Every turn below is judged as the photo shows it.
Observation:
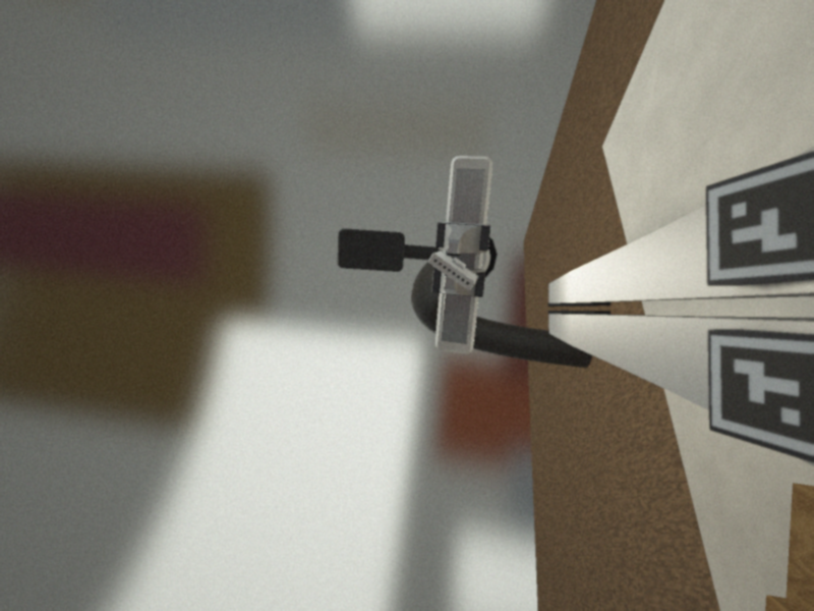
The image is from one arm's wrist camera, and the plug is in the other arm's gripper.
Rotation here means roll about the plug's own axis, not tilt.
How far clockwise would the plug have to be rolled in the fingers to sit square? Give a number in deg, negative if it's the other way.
-30

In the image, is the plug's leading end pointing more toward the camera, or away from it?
toward
